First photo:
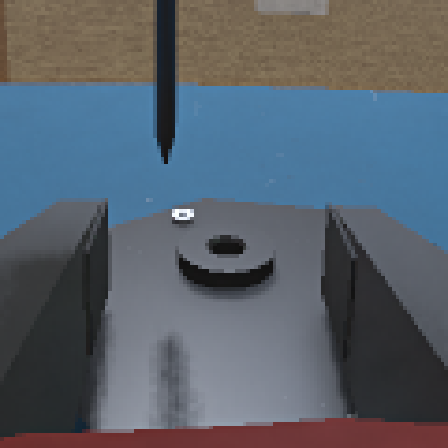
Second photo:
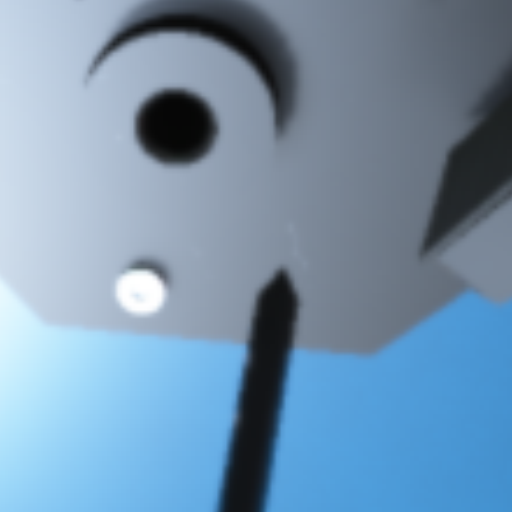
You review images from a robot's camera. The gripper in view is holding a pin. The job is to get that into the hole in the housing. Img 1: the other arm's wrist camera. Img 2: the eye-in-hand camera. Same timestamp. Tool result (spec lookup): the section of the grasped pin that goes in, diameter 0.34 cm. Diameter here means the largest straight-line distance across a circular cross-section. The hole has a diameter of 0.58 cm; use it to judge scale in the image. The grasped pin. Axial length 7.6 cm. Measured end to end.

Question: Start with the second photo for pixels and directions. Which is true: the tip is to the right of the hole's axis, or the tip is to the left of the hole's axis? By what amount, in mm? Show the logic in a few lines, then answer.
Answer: Tip at (283, 269), hole at (175, 127)
Gap along the axis ≈ 17.3 mm
Pushed straight in, it lands at (300, 165)
Its miss has a component of 130.0 px to the right
Scale that way ≈ 11.79 px/mm
Offset = 130.0 / 11.79 = 11.0 mm
Final answer: right, 11.0 mm

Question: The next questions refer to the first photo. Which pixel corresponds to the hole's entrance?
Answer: (226, 245)

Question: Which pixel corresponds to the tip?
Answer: (165, 163)

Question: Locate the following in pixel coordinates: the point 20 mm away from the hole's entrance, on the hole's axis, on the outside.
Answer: (230, 139)

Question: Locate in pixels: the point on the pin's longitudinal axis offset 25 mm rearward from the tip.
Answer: (165, 11)

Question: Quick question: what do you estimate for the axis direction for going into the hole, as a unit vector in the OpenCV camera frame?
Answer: [-0.02, 0.88, 0.48]

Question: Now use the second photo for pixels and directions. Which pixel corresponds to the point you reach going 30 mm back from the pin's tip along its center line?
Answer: (245, 485)

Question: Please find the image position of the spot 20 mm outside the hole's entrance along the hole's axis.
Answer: (145, 245)

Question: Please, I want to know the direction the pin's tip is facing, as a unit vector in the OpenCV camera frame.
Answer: [0.18, -0.66, 0.73]

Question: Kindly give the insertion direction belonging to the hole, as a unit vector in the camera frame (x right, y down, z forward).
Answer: [0.18, -0.66, 0.73]

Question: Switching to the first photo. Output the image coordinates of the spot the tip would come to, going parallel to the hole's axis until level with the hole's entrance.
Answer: (166, 257)
